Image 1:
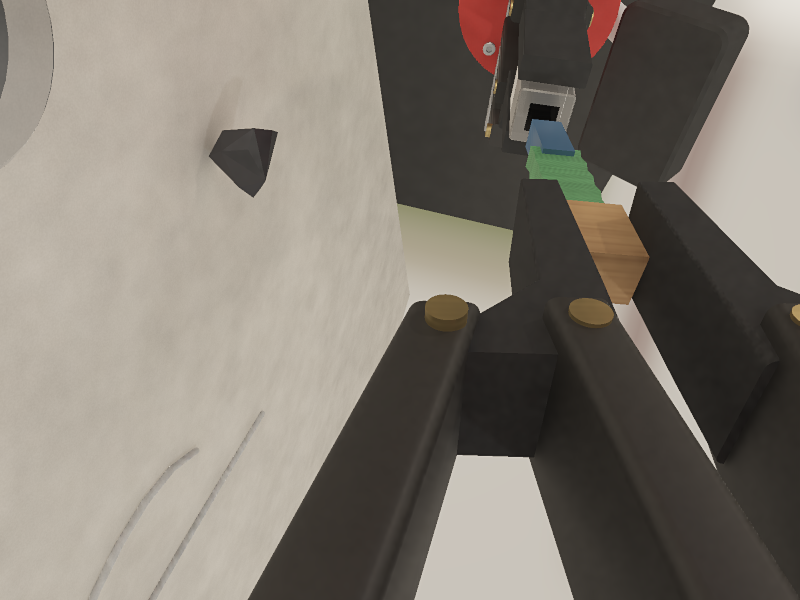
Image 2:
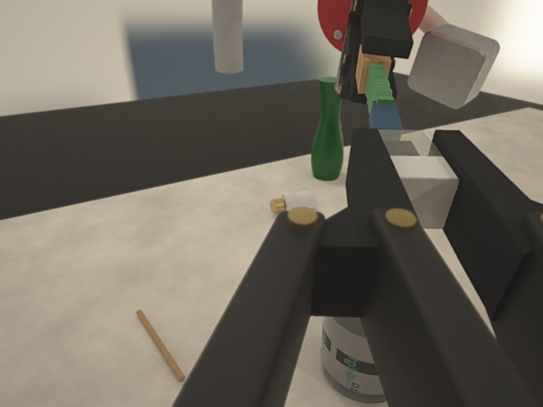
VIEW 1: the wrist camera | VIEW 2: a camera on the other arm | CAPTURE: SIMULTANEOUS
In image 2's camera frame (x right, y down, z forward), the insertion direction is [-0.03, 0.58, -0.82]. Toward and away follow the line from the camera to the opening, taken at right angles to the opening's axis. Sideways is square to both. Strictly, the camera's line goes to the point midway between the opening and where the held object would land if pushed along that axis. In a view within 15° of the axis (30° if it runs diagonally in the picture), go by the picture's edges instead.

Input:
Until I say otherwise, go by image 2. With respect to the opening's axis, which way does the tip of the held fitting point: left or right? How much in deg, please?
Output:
7° left
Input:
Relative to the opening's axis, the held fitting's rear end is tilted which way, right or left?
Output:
Right
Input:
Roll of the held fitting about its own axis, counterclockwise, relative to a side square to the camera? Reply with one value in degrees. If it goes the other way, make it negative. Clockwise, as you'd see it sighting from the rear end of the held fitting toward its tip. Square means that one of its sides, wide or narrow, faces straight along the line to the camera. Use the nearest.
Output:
21
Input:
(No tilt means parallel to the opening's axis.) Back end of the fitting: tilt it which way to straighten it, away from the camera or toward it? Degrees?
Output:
Away from the camera, 4°
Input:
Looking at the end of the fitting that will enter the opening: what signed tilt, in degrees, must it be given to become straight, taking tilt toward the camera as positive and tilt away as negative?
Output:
4°
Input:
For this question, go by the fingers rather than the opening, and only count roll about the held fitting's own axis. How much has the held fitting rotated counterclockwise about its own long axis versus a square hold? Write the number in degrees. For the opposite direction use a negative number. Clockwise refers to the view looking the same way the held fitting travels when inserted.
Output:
-4
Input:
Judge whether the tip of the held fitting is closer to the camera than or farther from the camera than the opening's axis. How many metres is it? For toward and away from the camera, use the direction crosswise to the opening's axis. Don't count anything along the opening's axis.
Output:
0.000 m
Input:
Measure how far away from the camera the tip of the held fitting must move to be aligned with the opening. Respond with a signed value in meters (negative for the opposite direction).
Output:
0.000
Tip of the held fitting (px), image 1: x=542, y=133
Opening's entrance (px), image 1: x=541, y=118
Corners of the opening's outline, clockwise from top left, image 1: x=530, y=102, x=559, y=107, x=552, y=134, x=523, y=130
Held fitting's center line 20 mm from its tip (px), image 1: x=558, y=172
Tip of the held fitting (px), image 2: x=388, y=139
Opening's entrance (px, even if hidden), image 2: x=394, y=152
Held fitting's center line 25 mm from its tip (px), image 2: x=378, y=98
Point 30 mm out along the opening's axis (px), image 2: x=373, y=110
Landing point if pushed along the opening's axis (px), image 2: x=394, y=152
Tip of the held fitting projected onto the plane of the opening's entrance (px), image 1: x=541, y=119
